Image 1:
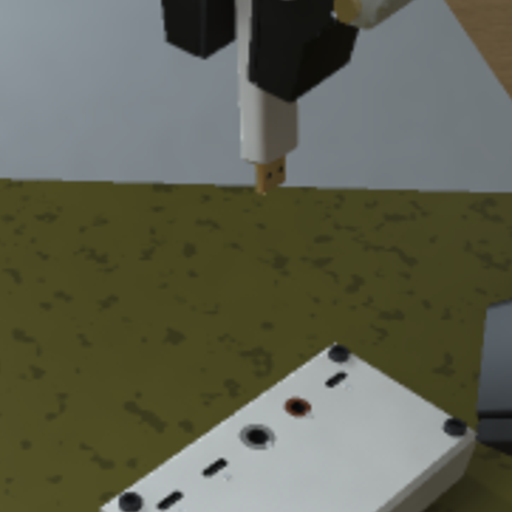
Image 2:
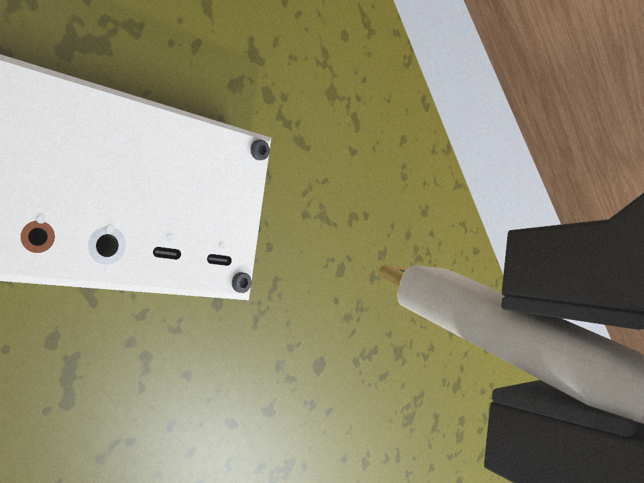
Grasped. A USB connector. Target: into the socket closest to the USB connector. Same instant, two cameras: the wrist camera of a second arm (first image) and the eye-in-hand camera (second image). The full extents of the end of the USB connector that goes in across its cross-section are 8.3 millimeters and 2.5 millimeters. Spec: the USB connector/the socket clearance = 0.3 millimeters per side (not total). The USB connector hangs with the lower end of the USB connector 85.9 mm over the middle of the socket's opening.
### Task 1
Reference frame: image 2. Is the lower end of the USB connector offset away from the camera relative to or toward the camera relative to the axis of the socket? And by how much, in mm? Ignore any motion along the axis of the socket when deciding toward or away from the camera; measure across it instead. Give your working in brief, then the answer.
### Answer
Image 2: tip at (394, 272), socket at (167, 253)
Image 1: tip at (271, 187), socket at (214, 467)
Let g be the gap along the axis, d the offset away from image 2's camera, and s the offset downward in image 2
s ≈ -2.5 mm
In image 2 it looks 38.6 mm out along the axis: 0.47 g + 0.88 d + 0.01 s = 38.6
In image 1 it looks 59.2 mm out along the axis: 0.69 g - 0.58 d + 0.43 s = 59.2
Solving: g = 85.8 mm, d = -1.9 mm
=> Toward, 1.9 mm

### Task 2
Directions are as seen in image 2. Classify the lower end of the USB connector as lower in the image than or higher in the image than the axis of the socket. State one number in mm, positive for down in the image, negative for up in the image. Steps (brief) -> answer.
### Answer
Tip at (394, 272), socket at (167, 253)
Gap along the axis ≈ 85.9 mm
Pushed straight in, it lands at (163, 243)
Its miss has a component of 8.8 px up in the image
Scale that way ≈ 3.55 px/mm
Offset = 8.8 / 3.55 = 2.5 mm
=> -2.5

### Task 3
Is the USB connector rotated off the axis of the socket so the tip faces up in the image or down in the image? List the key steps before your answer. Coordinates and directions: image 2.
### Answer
Tip at (394, 272)
30 mm back along its center line: (544, 344)
If it were straight, that would be at (559, 292)
The difference has a component of 53.3 px down in the image
At about 7.3 px/mm, that's 53.3 / 7.3 = 7.3 mm
Its tail end leans asin(7.3 / 30) = 14° that way, so its tip points up in the image
=> Up

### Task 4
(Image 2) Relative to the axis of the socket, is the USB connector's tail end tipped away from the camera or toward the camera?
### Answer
Toward

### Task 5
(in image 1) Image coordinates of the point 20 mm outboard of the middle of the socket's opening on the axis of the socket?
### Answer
(222, 414)

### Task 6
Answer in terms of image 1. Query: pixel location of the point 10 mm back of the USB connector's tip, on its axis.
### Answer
(269, 138)

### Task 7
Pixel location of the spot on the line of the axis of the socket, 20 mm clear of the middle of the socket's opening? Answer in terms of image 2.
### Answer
(204, 258)

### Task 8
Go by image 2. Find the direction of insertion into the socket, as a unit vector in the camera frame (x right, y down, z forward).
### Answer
[-0.66, -0.05, 0.75]

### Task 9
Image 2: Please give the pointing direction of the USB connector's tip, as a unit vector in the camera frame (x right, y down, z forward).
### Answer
[-0.59, -0.29, 0.76]

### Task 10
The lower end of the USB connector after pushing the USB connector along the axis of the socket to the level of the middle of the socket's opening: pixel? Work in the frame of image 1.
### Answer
(225, 469)

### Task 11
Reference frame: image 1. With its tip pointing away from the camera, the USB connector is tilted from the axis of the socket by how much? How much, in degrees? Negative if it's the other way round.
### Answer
-10
